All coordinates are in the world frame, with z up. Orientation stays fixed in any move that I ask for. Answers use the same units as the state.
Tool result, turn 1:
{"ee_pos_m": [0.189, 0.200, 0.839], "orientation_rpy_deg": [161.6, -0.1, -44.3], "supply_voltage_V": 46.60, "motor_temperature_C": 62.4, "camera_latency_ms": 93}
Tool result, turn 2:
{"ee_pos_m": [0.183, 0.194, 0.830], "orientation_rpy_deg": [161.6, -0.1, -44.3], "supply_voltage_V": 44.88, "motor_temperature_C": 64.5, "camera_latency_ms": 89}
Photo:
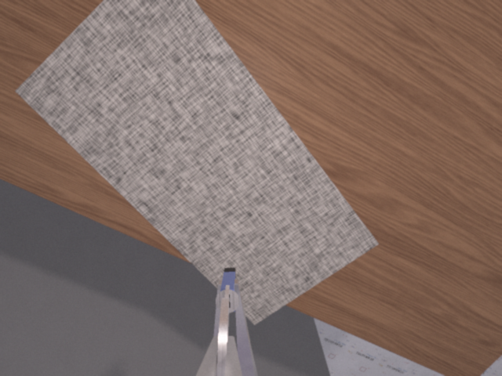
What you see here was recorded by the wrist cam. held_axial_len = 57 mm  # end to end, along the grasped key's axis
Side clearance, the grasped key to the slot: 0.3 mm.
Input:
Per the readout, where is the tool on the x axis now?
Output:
0.183 m

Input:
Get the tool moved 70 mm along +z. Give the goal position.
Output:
[0.183, 0.194, 0.900]

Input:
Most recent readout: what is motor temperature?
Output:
64.5 C
